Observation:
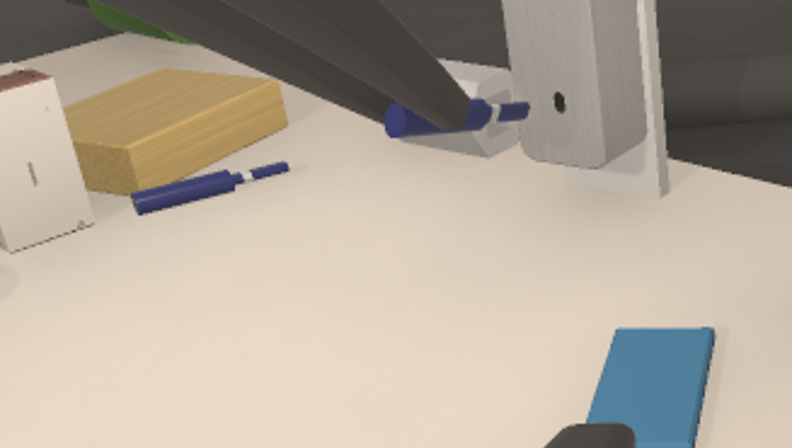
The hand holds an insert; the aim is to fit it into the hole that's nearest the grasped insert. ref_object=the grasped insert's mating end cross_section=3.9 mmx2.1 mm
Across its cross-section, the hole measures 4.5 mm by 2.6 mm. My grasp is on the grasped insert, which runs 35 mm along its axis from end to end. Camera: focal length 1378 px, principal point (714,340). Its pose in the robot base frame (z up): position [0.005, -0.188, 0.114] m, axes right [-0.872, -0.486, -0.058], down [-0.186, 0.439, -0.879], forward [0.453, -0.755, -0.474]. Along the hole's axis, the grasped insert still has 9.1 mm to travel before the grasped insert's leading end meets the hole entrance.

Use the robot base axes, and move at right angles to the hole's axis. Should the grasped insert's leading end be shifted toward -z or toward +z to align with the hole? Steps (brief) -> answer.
Move toward the bottom of the picture ≈ 1.8 mm, along [-0.47, 0.00, -0.88]
Move further from the camera ≈ -1.2 mm, along [0.88, 0.00, -0.47]
z: 1.8 × -0.88 + -1.2 × -0.47 = -1.0 mm
=> -z
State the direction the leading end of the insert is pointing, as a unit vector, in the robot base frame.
[-0.08, -0.96, -0.25]
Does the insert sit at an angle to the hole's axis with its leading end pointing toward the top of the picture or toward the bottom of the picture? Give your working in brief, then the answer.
Leading end at (524,110)
30 mm back along its center line: (414,119)
If it were straight, that would be at (427,162)
The difference has a component of 44.3 px toward the top of the picture
At about 5.65 px/mm, that's 44.3 / 5.65 = 7.8 mm
Its rear end leans asin(7.8 / 30) = 15° that way, so its leading end points toward the bottom of the picture
=> Down
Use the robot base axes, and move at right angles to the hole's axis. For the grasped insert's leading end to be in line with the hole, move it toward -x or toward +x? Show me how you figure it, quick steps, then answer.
Move toward the bottom of the picture ≈ 1.8 mm, along [-0.47, 0.00, -0.88]
Move further from the camera ≈ -1.2 mm, along [0.88, 0.00, -0.47]
x: 1.8 × -0.47 + -1.2 × 0.88 = -1.9 mm
=> -x
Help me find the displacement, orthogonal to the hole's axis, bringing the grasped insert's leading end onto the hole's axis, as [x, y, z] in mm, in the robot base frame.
[-1.9, 0.0, -1.0]
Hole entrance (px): (559,102)
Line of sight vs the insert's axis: 42°
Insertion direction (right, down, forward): [0.49, -0.44, 0.76]
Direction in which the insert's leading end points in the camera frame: [0.56, -0.19, 0.81]
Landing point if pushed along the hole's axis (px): (551,96)
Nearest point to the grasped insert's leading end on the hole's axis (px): (533,117)
